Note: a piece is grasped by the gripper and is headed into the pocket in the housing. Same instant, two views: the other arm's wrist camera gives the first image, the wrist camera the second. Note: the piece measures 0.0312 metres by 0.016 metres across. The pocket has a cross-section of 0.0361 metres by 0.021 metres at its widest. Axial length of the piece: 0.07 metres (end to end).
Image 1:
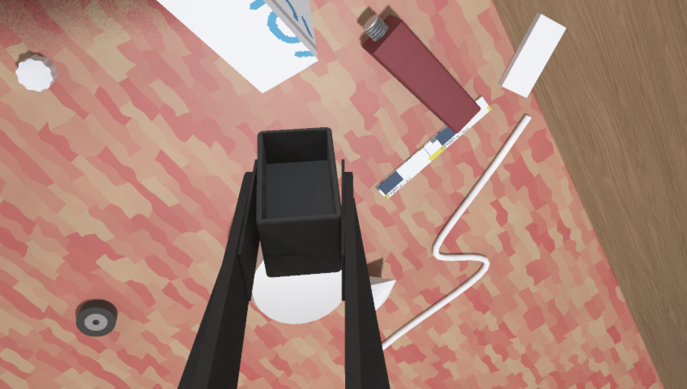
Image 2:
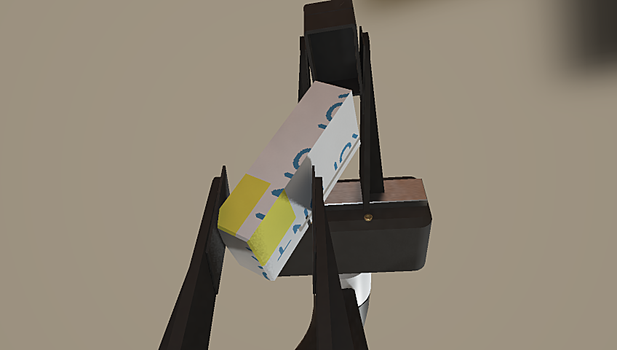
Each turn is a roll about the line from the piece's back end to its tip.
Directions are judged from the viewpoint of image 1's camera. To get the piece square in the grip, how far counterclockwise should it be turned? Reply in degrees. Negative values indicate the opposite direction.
-13
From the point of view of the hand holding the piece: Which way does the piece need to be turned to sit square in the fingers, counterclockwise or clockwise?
clockwise
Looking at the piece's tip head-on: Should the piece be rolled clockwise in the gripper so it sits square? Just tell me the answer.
no
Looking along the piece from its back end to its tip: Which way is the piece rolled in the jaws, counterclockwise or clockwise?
counterclockwise
